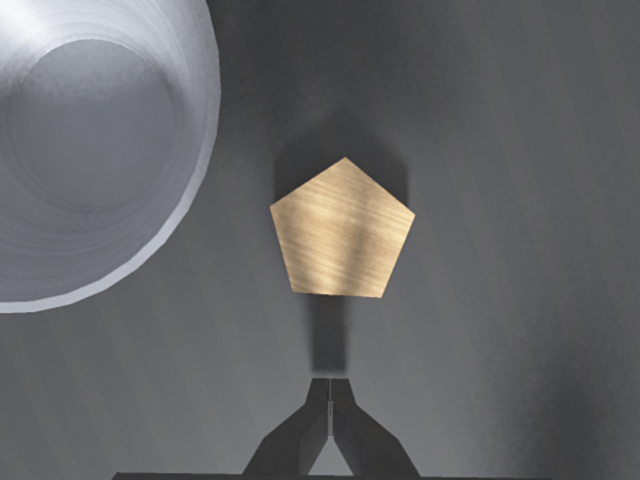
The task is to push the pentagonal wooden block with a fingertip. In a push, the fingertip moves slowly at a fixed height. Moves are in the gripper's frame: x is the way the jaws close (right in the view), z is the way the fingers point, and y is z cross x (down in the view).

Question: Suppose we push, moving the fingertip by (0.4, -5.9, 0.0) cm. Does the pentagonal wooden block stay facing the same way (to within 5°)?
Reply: Yes.

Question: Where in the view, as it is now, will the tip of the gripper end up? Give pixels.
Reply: (338, 267)

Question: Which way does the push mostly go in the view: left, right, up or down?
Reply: up

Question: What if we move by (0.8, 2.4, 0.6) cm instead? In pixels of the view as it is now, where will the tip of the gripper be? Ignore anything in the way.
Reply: (348, 435)
